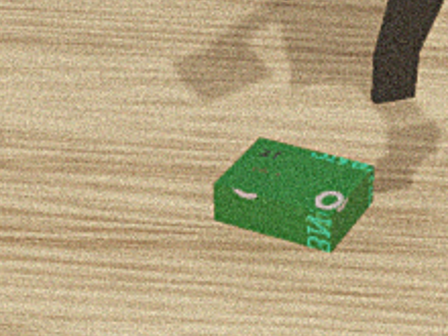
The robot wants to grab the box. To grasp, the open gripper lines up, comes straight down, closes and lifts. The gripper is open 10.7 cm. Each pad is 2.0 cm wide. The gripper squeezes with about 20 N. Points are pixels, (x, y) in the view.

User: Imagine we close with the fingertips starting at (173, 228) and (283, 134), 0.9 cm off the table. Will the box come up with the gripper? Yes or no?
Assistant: Yes
